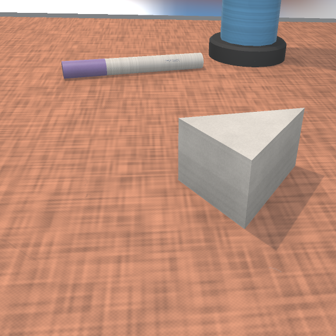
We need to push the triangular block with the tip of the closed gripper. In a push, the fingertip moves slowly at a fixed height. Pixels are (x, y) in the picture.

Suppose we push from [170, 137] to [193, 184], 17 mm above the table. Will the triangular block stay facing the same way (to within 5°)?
No
